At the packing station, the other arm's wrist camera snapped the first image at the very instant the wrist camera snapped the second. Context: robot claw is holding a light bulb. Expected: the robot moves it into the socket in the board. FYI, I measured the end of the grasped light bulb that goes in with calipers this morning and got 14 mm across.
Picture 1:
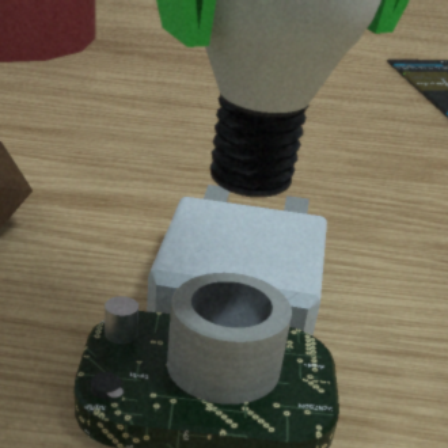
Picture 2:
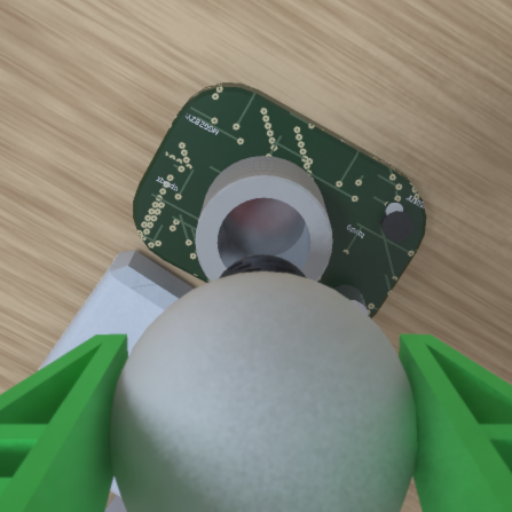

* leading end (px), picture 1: (250, 178)
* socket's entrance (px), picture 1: (231, 303)
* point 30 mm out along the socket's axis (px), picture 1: (252, 147)
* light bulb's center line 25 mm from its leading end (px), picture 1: (277, 15)
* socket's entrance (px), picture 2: (263, 242)
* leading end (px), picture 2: (262, 303)
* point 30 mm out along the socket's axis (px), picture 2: (264, 322)
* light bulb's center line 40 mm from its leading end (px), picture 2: (263, 487)
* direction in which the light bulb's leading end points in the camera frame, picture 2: [0.00, -0.18, 0.98]
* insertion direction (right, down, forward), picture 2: [0.00, -0.23, 0.97]
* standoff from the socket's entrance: 2.5 cm
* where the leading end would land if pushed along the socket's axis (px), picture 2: (262, 241)
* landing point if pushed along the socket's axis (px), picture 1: (233, 304)

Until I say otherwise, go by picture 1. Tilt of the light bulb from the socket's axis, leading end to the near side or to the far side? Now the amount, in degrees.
far side, 3 deg

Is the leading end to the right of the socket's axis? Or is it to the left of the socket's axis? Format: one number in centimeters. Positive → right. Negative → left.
0.0
